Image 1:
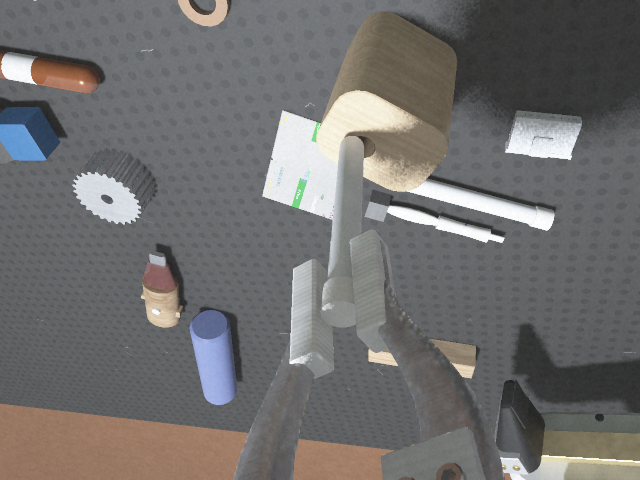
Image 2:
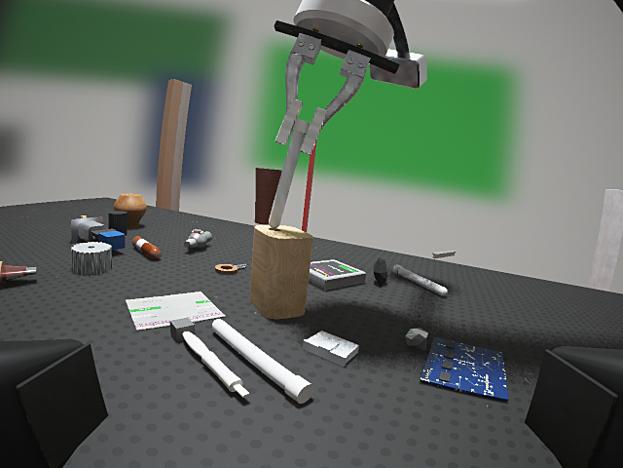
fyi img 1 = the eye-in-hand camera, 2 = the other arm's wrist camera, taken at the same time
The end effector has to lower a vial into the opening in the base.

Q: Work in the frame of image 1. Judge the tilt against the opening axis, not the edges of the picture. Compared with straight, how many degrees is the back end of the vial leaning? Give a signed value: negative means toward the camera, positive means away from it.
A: -7°
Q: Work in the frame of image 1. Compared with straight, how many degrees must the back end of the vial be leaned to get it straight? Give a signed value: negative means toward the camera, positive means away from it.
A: +7°
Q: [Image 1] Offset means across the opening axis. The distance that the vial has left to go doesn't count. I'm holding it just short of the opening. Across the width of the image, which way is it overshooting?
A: To the left.
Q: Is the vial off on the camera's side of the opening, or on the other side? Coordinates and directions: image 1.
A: the camera's side
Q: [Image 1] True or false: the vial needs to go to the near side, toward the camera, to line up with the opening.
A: False
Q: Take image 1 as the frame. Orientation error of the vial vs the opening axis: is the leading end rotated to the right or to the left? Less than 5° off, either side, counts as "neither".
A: left
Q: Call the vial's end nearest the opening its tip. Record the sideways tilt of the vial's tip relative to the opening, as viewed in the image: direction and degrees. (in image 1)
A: Left, 7°
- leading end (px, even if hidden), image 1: [352, 141]
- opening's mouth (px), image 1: [362, 147]
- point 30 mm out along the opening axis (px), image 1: [347, 203]
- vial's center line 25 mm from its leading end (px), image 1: [349, 182]
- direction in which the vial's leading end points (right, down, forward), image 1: [0.08, -0.68, 0.73]
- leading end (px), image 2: [272, 228]
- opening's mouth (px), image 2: [274, 229]
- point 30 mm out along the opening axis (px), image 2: [278, 188]
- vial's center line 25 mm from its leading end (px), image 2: [281, 195]
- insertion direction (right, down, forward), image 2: [-0.11, 0.98, 0.18]
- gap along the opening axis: 0.3 mm
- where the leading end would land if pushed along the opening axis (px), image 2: [272, 228]
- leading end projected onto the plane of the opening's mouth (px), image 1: [352, 141]
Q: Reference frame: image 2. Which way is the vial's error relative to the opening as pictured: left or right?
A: Left
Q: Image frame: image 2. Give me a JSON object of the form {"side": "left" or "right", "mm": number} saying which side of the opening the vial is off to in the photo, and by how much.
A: {"side": "left", "mm": 1.3}
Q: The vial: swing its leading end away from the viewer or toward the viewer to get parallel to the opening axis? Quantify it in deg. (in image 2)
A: 1° toward
